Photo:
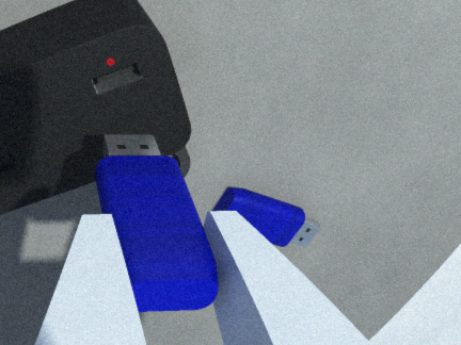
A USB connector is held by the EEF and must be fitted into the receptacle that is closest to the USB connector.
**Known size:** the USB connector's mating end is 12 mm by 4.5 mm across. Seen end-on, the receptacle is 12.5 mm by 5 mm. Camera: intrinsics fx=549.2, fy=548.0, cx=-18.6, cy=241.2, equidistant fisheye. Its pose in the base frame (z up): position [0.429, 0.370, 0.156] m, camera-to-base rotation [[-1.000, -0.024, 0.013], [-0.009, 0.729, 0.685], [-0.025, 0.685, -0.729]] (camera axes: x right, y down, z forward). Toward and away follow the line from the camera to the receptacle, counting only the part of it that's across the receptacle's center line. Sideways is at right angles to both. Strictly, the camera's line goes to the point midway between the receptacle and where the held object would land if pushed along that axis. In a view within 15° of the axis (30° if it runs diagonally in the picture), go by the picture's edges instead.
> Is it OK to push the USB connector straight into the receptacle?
Not yet. Turn the USB connector 23 degrees counterclockwise, as seen from its rear end. Shift the USB connector 3 mm right and 8 mm toward the camera. Then slide it straight in.
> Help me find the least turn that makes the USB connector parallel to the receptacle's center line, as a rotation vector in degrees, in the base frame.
[-1, -1, 0]
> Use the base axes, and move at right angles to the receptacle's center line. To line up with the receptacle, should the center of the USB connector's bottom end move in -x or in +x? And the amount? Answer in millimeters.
+x, 1 mm
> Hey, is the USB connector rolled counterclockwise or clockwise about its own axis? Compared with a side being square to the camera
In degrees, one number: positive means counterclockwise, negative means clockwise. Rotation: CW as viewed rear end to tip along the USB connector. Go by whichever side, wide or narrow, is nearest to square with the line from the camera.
-20
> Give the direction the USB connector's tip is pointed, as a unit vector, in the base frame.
[-0.02, 0.02, -1.00]
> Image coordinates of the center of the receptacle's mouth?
(117, 78)
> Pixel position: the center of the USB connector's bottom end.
(127, 142)
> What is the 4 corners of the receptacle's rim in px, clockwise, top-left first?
(90, 79), (137, 62), (142, 78), (97, 95)
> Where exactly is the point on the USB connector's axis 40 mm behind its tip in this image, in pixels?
(162, 259)
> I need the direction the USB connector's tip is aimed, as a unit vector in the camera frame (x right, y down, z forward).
[0.05, -0.67, 0.74]
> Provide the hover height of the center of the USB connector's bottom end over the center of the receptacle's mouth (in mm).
16 mm
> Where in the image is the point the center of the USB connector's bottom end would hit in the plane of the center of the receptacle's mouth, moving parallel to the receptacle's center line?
(116, 109)
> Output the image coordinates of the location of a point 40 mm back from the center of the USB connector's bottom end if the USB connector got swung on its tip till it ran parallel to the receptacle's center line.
(165, 263)
